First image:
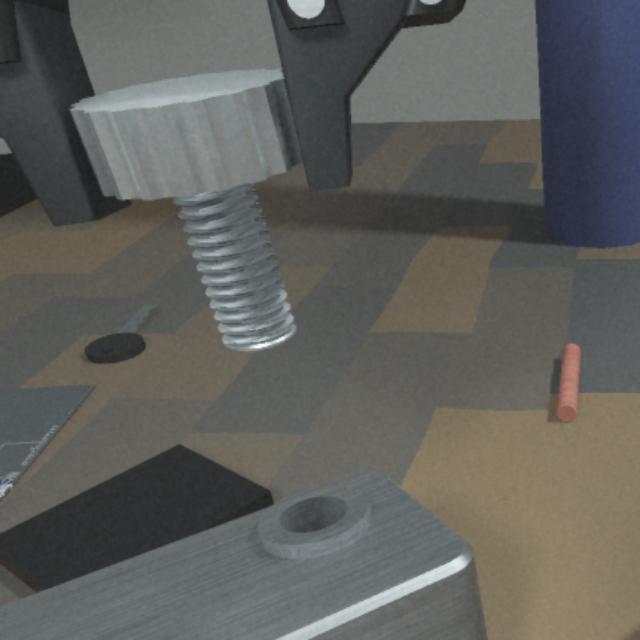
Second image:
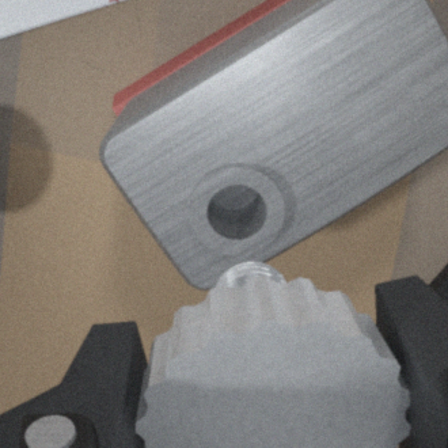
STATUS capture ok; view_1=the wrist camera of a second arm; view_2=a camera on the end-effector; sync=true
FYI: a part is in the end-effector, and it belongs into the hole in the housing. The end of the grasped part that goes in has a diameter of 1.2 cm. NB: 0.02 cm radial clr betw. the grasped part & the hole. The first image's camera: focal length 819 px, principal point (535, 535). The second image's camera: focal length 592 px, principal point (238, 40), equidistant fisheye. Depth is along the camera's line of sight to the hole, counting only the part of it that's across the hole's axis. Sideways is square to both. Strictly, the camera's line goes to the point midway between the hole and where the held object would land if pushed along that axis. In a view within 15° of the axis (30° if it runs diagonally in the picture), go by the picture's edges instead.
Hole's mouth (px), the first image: (313, 513)
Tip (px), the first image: (261, 337)
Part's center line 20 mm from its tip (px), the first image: (219, 208)
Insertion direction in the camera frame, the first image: [0.10, 0.83, 0.55]
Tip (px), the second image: (251, 294)
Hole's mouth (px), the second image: (237, 212)
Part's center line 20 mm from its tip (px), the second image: (263, 360)
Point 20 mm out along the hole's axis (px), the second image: (242, 254)
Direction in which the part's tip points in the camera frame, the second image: [-0.06, -0.02, 1.00]
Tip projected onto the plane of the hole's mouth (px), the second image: (239, 216)
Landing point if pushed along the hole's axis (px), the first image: (311, 511)

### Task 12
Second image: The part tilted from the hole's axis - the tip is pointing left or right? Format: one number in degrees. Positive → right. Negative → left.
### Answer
-0.7

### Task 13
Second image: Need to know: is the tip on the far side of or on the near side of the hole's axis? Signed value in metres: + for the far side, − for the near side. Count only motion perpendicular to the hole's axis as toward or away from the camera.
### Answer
0.001

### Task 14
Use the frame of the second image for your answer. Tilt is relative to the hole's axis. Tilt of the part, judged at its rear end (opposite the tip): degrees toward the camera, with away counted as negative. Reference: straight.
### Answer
3.8°

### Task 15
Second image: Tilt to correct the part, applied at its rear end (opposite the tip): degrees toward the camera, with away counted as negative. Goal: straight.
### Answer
-3.8°

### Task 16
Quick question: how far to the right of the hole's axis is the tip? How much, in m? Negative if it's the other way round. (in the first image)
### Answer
0.000
